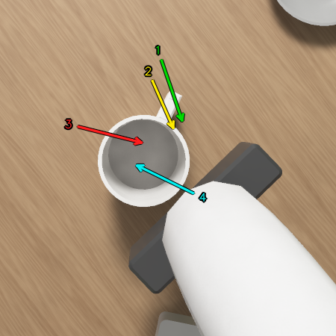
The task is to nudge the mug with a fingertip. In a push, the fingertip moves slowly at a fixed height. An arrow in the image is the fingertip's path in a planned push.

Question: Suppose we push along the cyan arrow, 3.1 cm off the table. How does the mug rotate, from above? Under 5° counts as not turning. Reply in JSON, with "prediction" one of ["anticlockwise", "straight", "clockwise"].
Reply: {"prediction": "clockwise"}
